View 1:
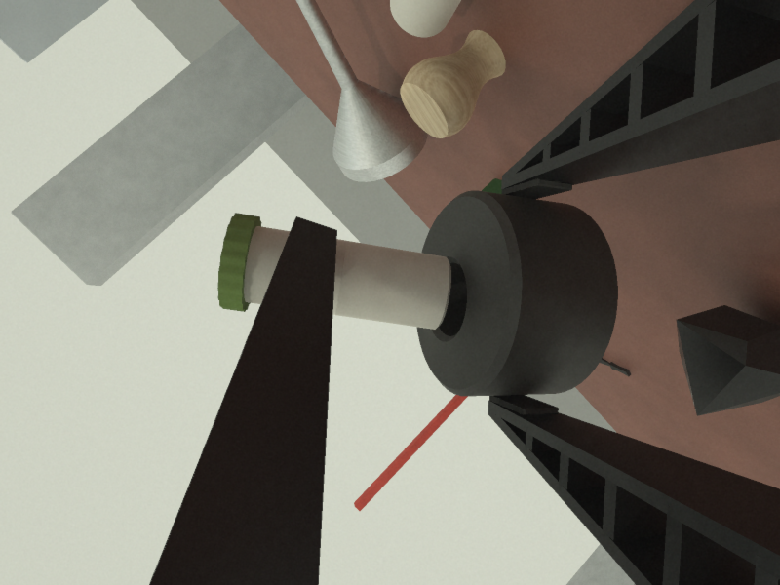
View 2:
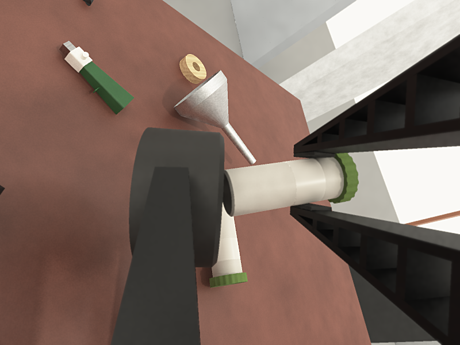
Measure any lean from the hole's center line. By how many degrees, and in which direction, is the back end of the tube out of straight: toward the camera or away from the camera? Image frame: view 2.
10°, away from the camera

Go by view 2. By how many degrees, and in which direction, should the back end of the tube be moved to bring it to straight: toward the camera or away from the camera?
10°, toward the camera

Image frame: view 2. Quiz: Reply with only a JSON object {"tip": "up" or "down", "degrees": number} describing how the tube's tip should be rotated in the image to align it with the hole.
{"tip": "up", "degrees": 12}

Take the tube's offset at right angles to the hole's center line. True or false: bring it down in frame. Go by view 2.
False

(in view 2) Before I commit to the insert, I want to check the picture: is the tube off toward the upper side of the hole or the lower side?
It's off toward the lower side in the picture.
